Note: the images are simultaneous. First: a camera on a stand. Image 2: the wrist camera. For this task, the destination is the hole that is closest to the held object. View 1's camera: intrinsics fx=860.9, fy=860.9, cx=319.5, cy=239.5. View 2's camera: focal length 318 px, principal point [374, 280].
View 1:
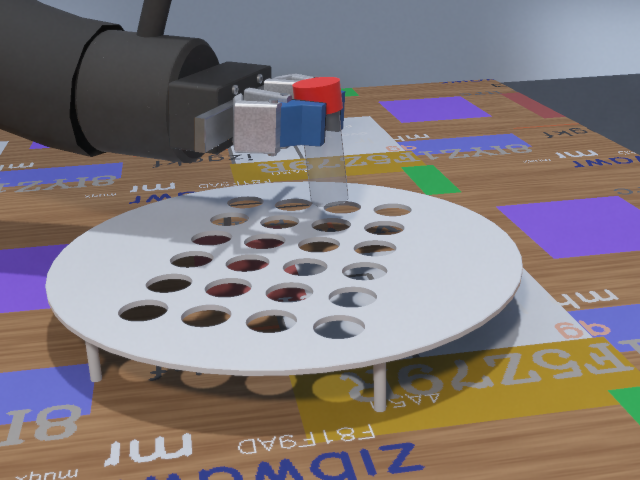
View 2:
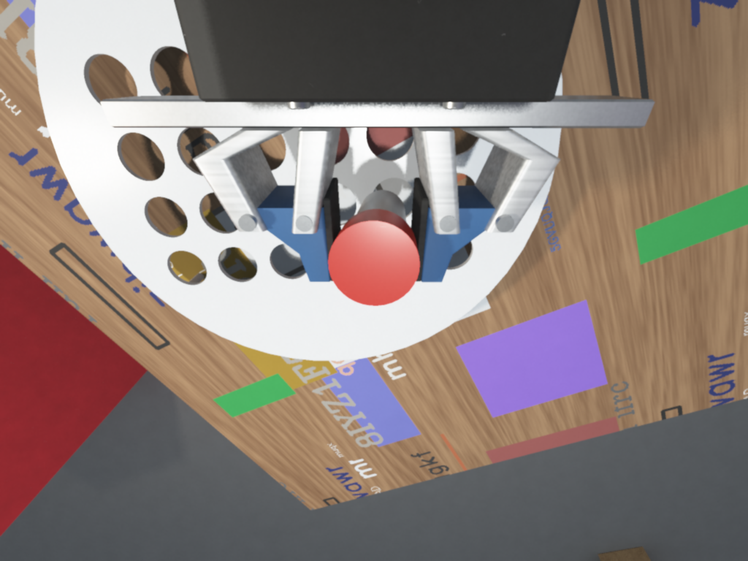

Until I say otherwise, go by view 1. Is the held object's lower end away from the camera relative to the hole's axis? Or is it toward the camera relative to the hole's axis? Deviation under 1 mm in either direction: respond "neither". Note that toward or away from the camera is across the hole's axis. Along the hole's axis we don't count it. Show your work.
View 1: tip at [330, 201], hole at [331, 224]
View 2: tip at [382, 212], hole at [393, 200]
Let g be the gap along the axis, d the offset away from view 1's camera, and s the offset to the right in view 1
s ≈ -0.4 mm
In view 1 it looks 12.8 mm out along the axis: 0.94 g + 0.35 d = 12.8
In view 2 it looks -5.6 mm across the axis (right is positive): 0.98 d + 0.19 s = -5.6
Solving: g = 15.7 mm, d = -5.6 mm
So: Toward
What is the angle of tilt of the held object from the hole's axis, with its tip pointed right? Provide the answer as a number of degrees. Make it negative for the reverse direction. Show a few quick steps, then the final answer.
Tip at [330, 201]
50 mm back along its center line: [319, 111]
If it were straight, that would be at [327, 110]
The difference has a component of 8.4 px left
At about 1.92 px/mm, that's 8.4 / 1.92 = 4.4 mm
Its tail end leans asin(4.4 / 50) = 5° that way, so its tip points right
So: 5
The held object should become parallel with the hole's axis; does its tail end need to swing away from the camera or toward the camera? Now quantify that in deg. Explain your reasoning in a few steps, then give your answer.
If it were straight, the held object would be seen about 71° from end-on
It's seen about 71° from end-on
Its tail end leans 71 - 71 = 0°
So: 0°
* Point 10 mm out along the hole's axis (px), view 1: [330, 207]
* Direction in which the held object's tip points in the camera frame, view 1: [0.12, 0.92, 0.37]
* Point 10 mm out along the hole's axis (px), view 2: [394, 206]
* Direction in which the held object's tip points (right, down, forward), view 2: [0.06, -0.41, 0.91]
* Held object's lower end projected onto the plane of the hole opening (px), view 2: [382, 203]
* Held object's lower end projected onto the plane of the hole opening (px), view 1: [330, 228]
